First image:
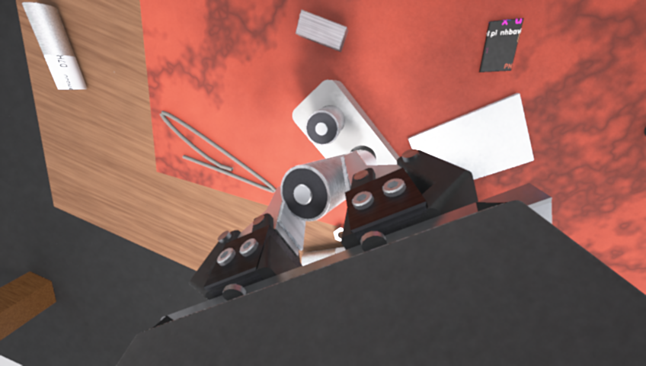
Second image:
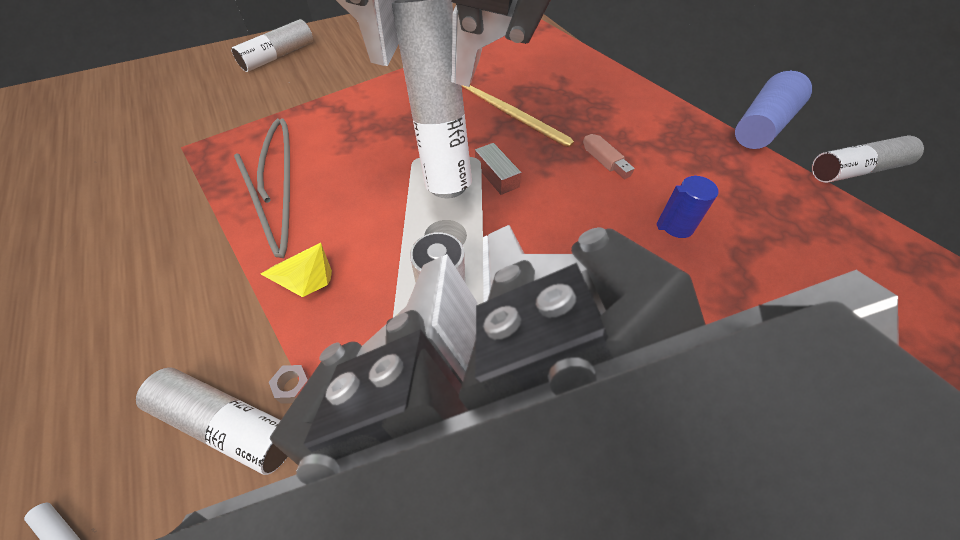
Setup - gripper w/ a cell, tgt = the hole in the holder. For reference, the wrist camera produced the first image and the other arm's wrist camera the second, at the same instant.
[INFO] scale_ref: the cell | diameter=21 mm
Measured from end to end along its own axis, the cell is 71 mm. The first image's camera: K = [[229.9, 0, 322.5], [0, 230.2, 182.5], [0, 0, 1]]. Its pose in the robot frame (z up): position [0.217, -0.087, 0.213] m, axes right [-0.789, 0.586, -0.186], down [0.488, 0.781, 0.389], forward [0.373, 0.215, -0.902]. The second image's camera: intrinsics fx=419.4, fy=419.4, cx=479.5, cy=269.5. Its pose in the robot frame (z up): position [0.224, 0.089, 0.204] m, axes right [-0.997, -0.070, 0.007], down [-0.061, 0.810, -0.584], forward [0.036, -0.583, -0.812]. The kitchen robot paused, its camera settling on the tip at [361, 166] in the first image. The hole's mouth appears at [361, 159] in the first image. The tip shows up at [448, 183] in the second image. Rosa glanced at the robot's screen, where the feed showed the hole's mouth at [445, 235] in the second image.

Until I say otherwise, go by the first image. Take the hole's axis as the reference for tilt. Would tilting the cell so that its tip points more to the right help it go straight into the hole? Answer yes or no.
no
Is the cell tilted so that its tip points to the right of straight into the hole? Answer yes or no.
yes
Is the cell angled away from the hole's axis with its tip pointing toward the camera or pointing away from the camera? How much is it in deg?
away, 9.0°
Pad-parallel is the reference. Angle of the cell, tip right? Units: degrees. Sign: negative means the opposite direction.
15.7
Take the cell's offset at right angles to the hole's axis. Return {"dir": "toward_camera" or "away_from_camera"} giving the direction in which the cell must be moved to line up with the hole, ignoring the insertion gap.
{"dir": "away_from_camera"}
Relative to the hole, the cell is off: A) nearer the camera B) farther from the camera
A
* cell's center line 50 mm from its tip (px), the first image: [327, 182]
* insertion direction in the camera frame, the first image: [0.19, -0.39, 0.90]
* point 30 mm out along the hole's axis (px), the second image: [441, 191]
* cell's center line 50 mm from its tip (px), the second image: [430, 61]
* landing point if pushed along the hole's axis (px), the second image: [452, 230]
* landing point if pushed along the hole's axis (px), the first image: [362, 153]
